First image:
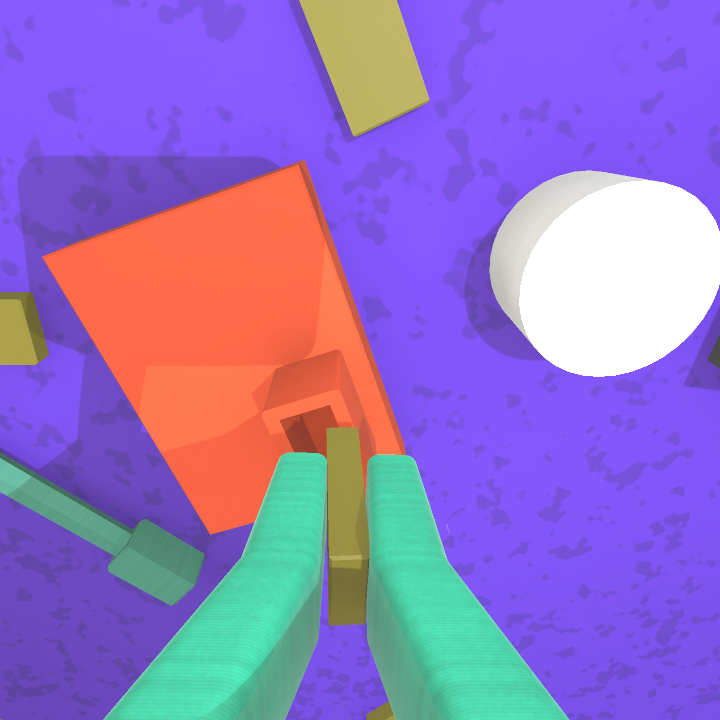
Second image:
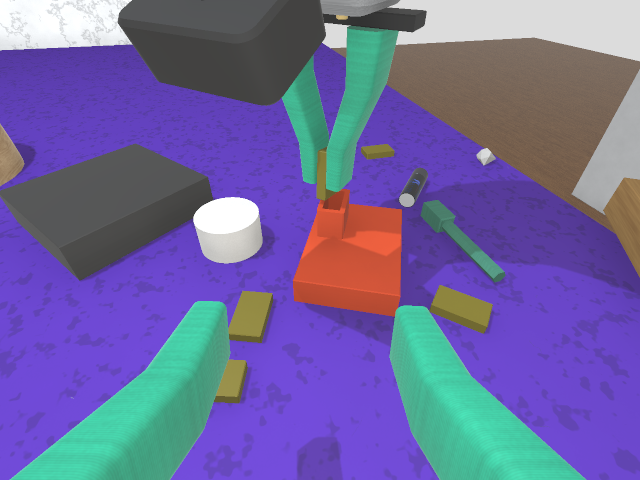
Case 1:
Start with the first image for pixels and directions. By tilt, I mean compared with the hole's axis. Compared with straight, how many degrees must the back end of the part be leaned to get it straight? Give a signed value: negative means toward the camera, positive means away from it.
-7°
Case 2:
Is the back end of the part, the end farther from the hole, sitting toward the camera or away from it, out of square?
Away from it
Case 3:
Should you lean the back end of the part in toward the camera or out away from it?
toward
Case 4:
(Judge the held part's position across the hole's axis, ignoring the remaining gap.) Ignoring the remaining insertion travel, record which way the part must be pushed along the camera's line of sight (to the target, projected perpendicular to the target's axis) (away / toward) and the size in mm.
Away, 1.3 mm
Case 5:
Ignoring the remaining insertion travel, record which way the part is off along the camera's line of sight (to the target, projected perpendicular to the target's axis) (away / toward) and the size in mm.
Toward, 1.3 mm
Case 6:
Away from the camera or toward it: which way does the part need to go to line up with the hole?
away
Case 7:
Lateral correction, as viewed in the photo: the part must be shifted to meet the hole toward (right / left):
Left
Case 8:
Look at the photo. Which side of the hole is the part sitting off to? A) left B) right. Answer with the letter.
B
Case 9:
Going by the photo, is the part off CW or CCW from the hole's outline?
It's off 20° CW.
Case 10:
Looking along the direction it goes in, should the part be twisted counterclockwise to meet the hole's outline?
Yes.
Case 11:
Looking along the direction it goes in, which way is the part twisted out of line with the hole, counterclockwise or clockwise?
It's twisted 20° clockwise out of line.
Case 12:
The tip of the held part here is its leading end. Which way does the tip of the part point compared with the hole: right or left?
Left
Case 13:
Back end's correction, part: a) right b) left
b
